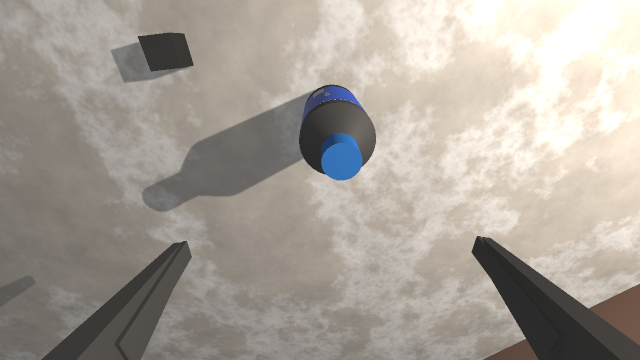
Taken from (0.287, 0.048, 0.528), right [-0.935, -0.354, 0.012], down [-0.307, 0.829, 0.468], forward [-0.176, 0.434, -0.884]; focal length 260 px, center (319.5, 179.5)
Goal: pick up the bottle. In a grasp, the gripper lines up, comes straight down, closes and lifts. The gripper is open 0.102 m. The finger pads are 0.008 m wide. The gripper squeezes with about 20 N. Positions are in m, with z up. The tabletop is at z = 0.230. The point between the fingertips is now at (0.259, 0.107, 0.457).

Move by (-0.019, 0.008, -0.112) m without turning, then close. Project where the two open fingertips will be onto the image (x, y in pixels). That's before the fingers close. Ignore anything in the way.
(277, 160) and (410, 158)

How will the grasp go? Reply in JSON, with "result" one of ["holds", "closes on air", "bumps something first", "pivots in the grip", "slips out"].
{"result": "holds"}
